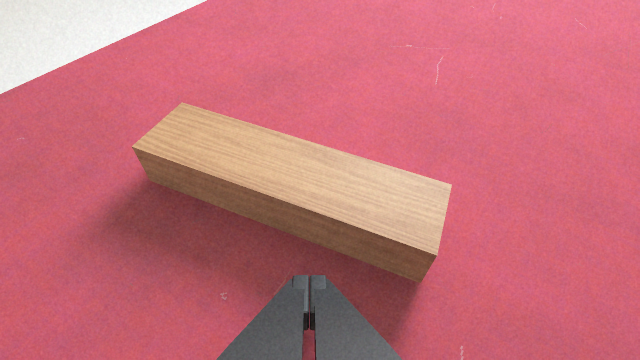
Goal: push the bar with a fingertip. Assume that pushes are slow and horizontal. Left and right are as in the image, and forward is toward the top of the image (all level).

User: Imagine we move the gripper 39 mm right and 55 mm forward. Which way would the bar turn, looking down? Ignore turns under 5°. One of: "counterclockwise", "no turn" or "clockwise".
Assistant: counterclockwise

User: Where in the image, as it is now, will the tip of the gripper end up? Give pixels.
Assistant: [391, 175]
